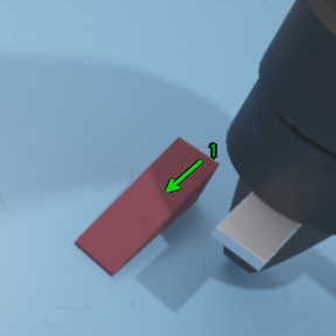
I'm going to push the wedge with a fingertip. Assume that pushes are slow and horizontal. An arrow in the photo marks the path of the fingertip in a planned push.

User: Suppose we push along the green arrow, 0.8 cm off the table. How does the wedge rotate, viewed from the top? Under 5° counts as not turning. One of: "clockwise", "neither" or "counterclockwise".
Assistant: neither
